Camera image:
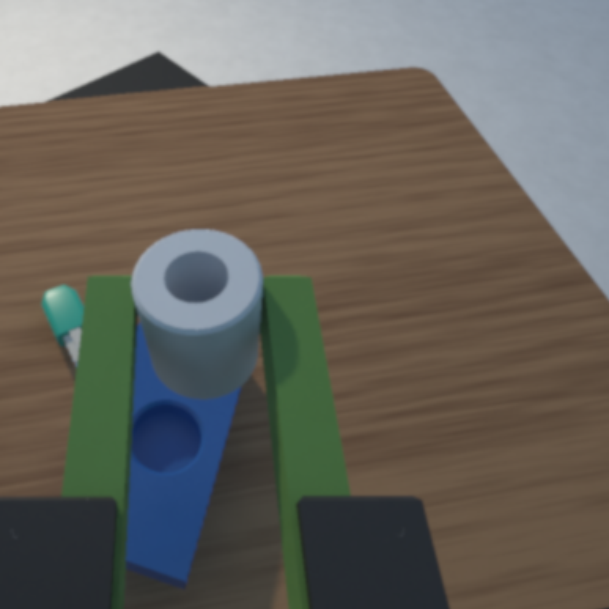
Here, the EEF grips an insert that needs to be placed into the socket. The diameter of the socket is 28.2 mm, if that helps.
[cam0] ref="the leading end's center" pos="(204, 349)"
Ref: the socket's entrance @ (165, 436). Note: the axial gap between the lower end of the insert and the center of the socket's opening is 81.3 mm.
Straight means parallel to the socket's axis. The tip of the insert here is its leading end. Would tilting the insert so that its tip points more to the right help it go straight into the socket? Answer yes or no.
no
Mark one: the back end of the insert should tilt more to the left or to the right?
right
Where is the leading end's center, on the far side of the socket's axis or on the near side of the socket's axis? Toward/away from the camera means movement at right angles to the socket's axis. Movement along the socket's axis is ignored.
near side
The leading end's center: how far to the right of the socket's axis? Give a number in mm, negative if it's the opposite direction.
11.2
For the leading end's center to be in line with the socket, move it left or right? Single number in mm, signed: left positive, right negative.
11.2
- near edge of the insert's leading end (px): (204, 399)
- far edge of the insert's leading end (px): (203, 305)
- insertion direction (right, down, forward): [-0.01, 0.57, 0.82]
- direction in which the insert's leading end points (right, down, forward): [0.09, 0.56, 0.83]
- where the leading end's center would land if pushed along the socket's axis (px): (194, 457)
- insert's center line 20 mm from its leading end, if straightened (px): (208, 305)
